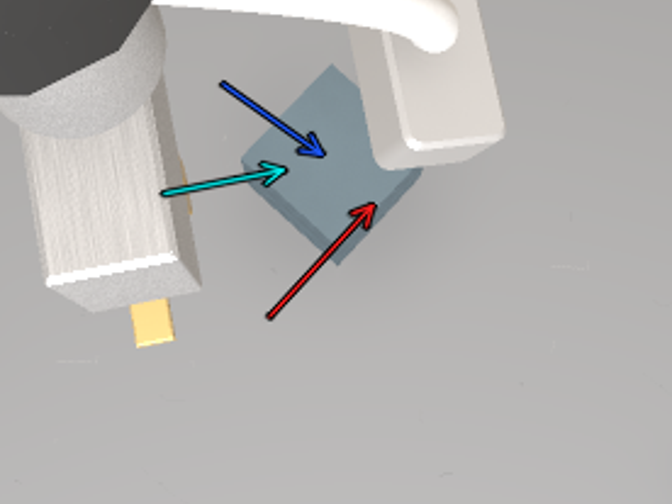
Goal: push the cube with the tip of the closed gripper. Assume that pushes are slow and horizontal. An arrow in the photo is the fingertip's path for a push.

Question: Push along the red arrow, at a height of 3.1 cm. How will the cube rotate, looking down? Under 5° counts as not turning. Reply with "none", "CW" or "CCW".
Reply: CCW
